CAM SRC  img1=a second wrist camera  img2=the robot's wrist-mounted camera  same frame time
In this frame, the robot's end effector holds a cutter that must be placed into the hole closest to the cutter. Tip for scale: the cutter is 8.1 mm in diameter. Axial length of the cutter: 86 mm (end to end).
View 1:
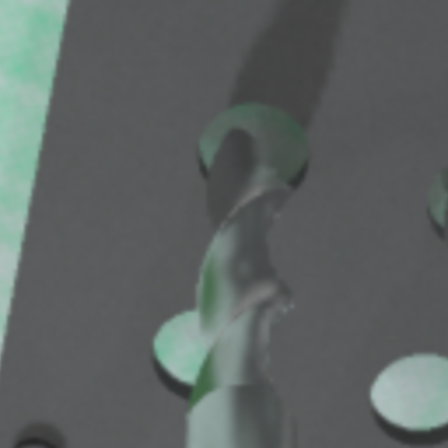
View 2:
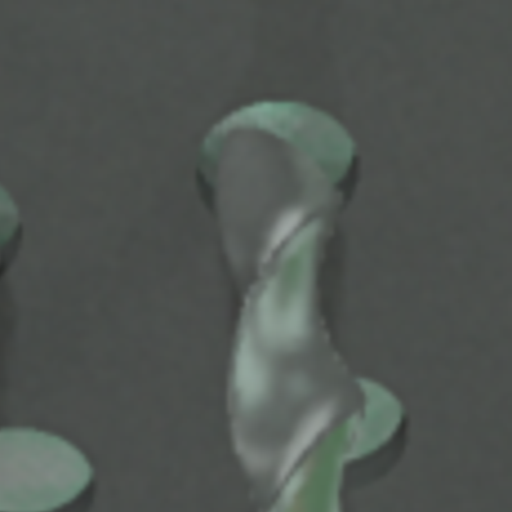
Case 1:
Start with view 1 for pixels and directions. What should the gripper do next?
It's lined up and straight, so guide it straight in.
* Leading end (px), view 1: [251, 163]
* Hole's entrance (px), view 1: [253, 155]
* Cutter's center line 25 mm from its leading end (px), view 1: [246, 285]
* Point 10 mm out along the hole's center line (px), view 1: [252, 200]
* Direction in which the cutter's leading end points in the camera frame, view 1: [0.02, -0.45, 0.89]
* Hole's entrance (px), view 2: [277, 172]
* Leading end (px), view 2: [276, 163]
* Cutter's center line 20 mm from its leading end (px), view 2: [293, 352]
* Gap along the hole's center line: 0 mm
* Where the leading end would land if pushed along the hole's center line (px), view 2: [276, 162]
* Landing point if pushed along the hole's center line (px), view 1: [251, 162]
